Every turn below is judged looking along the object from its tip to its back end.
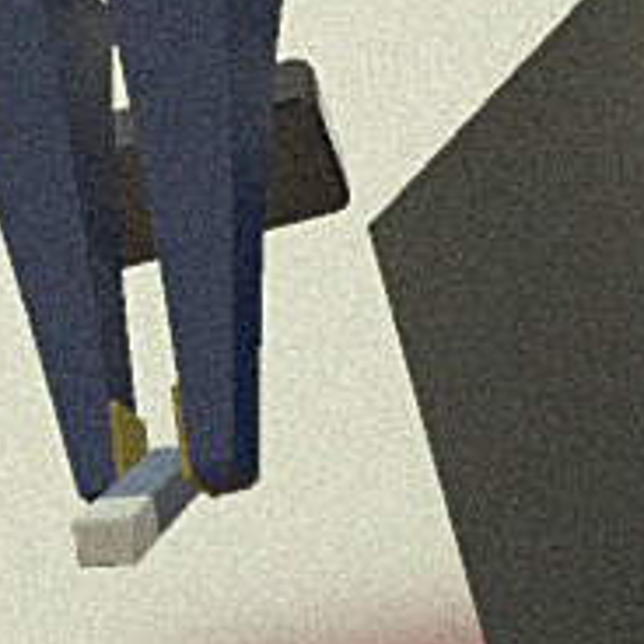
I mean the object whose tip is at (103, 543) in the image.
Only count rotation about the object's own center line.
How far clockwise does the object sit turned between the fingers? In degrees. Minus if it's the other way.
8
